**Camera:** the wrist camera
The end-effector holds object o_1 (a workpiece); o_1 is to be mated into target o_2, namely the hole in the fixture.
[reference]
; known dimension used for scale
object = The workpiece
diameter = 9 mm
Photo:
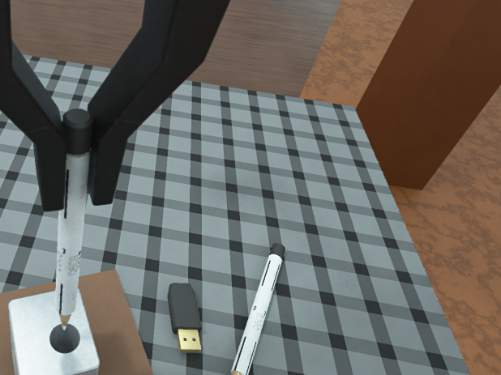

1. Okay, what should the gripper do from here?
It's lined up and straight, so guide it straight in.
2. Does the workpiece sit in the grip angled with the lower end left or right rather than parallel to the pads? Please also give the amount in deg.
0 degrees
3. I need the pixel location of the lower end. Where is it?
(64, 329)
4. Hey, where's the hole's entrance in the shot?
(64, 338)
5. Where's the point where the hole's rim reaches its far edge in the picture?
(65, 323)
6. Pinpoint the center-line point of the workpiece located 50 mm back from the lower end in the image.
(68, 264)
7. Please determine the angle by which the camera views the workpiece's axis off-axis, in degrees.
27 degrees
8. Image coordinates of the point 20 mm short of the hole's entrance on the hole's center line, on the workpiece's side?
(66, 315)
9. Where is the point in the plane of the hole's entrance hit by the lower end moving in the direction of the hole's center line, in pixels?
(63, 338)
